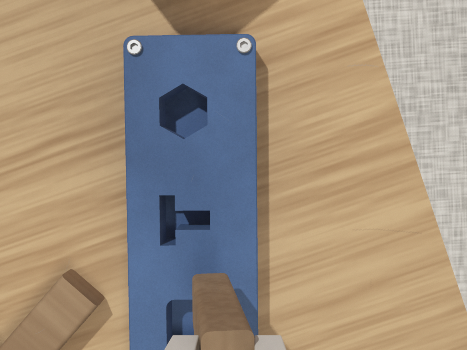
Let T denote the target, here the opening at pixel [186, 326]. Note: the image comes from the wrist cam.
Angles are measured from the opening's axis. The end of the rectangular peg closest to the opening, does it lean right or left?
It leans left.

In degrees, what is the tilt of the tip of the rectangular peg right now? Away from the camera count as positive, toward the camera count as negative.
+3°

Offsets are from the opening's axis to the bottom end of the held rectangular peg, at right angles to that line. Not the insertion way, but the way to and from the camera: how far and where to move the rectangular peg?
21.5 mm farther from the camera

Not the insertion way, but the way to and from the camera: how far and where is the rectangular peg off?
21.5 mm too close to the camera

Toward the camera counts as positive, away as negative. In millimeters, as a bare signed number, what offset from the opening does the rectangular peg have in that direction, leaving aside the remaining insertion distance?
21.5

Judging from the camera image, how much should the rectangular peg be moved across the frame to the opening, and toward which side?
6.9 mm toward the left
